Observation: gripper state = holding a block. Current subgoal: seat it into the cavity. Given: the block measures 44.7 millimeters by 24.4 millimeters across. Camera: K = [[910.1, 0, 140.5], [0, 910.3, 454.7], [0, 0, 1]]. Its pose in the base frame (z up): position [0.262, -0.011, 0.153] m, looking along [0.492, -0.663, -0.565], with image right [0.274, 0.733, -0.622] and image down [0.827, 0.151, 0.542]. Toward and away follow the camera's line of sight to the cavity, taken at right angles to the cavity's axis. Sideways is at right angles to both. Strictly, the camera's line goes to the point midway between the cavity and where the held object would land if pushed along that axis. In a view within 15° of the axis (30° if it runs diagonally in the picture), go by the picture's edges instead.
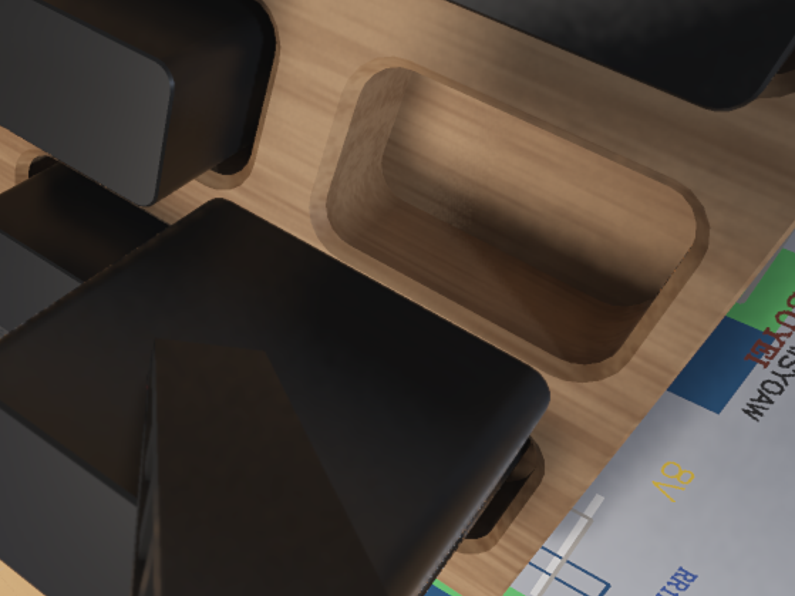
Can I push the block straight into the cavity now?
Yes. It's lined up and straight, so guide it straight in.
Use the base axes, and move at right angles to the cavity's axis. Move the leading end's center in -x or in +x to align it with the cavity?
+x
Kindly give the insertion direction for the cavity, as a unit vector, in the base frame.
[0.00, 0.00, -1.00]
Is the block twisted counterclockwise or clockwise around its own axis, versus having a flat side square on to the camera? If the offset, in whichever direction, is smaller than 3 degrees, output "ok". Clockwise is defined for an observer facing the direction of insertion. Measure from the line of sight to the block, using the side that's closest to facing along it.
counterclockwise
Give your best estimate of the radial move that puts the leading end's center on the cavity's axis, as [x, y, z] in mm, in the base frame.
[1.6, -1.1, 0.0]
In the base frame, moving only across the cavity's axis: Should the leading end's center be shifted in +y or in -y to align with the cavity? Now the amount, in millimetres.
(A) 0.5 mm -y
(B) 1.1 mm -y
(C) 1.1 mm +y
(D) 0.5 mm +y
B
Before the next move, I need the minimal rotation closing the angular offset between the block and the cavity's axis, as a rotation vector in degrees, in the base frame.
[0, 0, 0]
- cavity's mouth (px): (482, 225)
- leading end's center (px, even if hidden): (340, 358)
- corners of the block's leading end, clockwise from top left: (210, 190), (559, 382), (467, 521), (179, 339)
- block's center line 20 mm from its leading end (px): (246, 449)
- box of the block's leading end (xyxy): [179, 190, 559, 521]
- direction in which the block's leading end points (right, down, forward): [0.62, -0.54, 0.57]
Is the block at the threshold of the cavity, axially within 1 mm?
no
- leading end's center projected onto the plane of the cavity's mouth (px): (489, 214)
